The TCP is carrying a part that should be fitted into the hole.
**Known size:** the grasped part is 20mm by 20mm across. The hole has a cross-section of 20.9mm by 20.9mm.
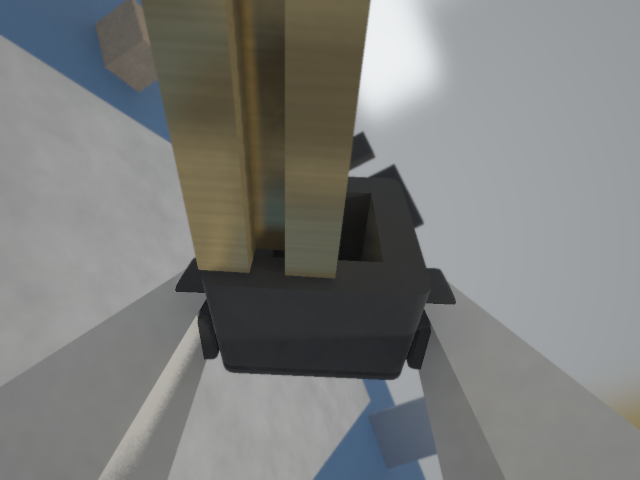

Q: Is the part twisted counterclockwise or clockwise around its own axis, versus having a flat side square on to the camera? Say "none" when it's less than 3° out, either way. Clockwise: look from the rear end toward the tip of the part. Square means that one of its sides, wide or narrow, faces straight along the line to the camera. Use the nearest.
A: clockwise
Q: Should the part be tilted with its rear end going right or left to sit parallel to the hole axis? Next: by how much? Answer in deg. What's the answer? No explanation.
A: 1° left
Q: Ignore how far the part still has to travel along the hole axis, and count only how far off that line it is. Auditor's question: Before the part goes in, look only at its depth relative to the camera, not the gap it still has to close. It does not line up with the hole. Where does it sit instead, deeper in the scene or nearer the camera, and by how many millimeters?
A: Nearer the camera, 4.6 mm
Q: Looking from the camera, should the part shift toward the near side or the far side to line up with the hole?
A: Far side
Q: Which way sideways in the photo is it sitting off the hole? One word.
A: left
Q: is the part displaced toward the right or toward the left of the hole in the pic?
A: toward the left
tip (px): (275,232)
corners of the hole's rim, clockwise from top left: (269,188), (371,193), (383,262), (251,256)
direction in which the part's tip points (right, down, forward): [-0.06, 0.77, 0.63]
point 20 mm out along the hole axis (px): (324,108)
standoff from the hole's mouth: 0.8 mm
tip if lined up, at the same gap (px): (319,217)
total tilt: 2°
